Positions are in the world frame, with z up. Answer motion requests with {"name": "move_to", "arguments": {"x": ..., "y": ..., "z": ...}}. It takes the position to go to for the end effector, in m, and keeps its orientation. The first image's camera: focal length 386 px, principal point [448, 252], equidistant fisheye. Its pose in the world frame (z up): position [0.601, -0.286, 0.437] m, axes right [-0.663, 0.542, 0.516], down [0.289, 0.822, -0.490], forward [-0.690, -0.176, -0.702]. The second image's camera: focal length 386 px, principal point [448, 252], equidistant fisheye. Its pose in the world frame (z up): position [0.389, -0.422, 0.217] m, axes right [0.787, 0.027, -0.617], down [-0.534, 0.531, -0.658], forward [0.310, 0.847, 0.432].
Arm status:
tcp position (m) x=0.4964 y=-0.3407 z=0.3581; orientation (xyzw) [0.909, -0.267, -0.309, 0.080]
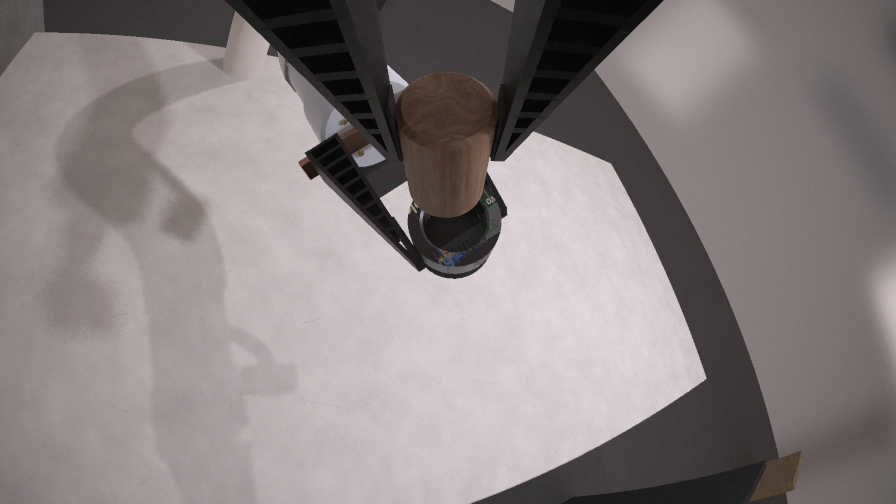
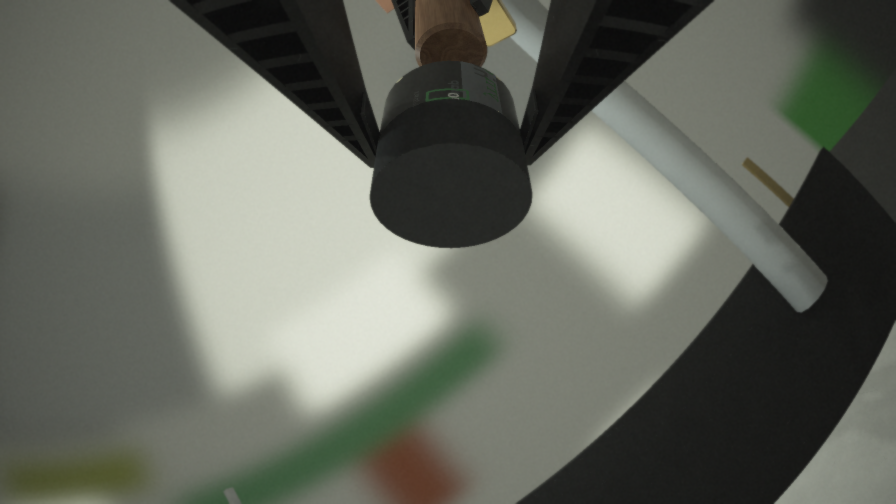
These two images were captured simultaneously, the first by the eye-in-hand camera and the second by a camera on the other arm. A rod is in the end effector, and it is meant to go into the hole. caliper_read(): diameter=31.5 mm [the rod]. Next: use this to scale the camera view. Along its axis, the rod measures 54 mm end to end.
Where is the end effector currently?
x=0.4964 y=-0.3407 z=0.3581
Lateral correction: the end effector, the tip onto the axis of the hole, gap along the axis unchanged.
{"name": "move_to", "arguments": {"x": 0.4952, "y": -0.3349, "z": 0.3590}}
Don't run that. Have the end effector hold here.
{"name": "move_to", "arguments": {"x": 0.4964, "y": -0.3407, "z": 0.3581}}
